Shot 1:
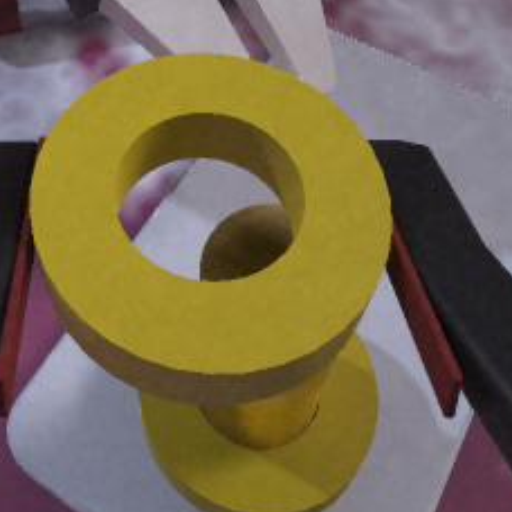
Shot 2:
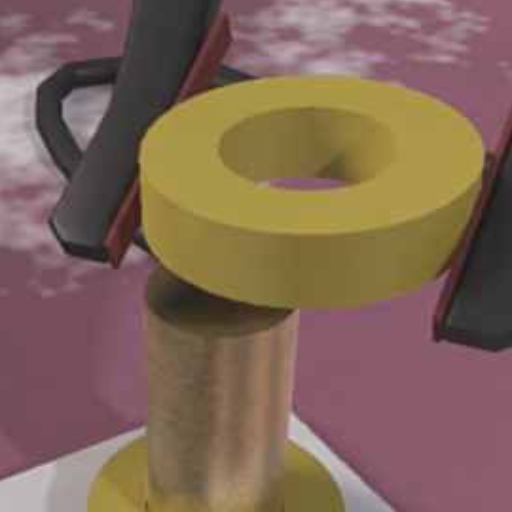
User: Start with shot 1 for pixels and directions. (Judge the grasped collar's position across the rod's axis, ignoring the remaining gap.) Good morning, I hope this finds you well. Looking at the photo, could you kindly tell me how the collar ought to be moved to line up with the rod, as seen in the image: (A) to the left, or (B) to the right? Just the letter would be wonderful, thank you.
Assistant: B
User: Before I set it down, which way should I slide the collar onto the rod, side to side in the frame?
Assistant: Right
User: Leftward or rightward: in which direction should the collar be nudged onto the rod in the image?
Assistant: Rightward
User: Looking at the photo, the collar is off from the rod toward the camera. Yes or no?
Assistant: Yes
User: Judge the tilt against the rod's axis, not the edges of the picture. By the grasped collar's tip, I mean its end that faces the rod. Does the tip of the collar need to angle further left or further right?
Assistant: Further right
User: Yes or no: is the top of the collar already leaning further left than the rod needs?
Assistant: no
